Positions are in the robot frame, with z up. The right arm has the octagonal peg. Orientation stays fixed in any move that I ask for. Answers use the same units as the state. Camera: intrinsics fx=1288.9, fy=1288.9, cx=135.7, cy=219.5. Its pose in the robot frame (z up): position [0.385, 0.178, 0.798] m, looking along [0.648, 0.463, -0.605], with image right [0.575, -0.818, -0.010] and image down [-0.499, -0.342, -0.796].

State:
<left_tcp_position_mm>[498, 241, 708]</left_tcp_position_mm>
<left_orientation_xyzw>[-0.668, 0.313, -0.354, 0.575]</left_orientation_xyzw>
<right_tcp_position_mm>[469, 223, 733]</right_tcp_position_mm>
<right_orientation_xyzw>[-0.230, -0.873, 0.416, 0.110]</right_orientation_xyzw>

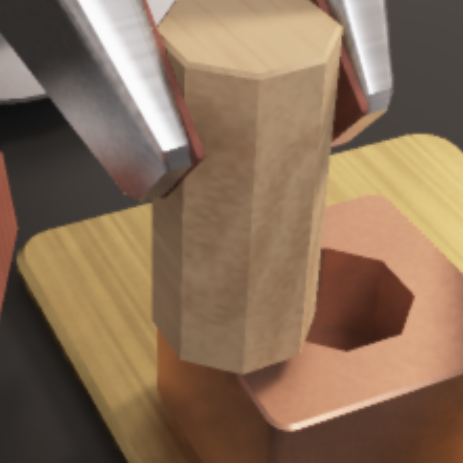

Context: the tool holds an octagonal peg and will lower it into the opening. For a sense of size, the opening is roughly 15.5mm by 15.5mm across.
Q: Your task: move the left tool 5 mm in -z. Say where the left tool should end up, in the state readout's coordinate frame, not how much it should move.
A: [498, 241, 703]
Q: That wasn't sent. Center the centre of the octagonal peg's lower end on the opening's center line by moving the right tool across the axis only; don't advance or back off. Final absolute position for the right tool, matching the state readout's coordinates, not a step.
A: [479, 217, 733]
